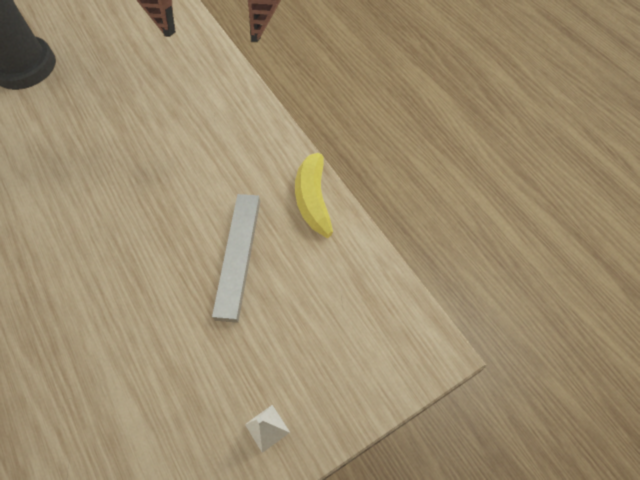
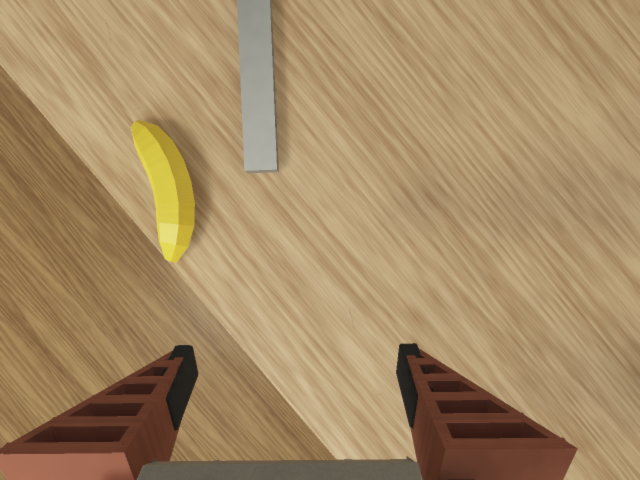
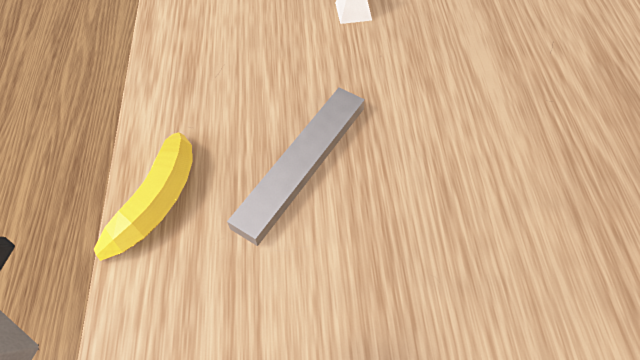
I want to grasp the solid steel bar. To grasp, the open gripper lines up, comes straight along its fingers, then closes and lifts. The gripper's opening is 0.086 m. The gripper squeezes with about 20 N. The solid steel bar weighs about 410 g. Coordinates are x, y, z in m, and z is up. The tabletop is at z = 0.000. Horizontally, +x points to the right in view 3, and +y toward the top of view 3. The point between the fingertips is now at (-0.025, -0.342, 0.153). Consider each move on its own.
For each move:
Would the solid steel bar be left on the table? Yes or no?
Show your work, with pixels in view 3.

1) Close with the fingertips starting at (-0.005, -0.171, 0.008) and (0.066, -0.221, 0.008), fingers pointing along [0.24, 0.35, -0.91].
Open fingertips: (236, 160) and (324, 214)
Their height above the table: 0.008 m
Way in: clear.
The fingers overlap it by 0.009 m from their tips.
Width at the pads: 0.026 m
Once gripped, the pads press on it head-on.
Weight: about 410 g
Center of mass: (301, 160)
The pads can hold that.
Answer: No

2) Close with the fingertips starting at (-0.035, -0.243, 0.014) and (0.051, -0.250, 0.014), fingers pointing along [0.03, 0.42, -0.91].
Open fingertips: (184, 239) and (303, 247)
Their height above the table: 0.014 m
Way in: clear.
Between the pads: nothing. They close 0.003 m short of it.
Answer: Yes
